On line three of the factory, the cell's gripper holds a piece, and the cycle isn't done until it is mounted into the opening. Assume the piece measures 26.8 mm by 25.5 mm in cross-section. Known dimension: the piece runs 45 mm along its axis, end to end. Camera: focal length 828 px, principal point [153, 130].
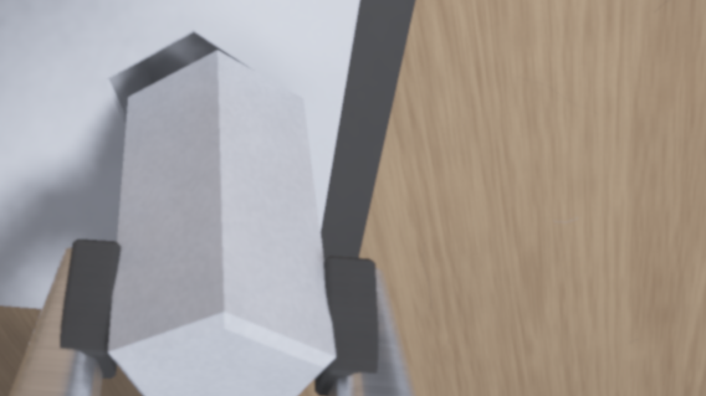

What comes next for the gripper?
Tilt the piece's rear end 4° left and 6° to the near side, pivoting on its tip. Shift the piece 4 mm left and 2 mm to the far side. Then slide it straight in.

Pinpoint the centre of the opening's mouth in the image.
[192, 106]

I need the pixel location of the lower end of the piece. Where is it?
[214, 111]

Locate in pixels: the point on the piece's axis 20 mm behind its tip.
[216, 213]

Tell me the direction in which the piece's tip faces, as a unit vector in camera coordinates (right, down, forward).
[0.03, -0.73, 0.68]

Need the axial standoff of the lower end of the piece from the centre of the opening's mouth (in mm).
3

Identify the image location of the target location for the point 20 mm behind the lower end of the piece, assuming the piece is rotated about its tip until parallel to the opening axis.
[207, 202]

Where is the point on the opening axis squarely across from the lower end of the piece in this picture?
[190, 119]

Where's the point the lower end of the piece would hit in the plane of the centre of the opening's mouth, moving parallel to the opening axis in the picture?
[215, 99]
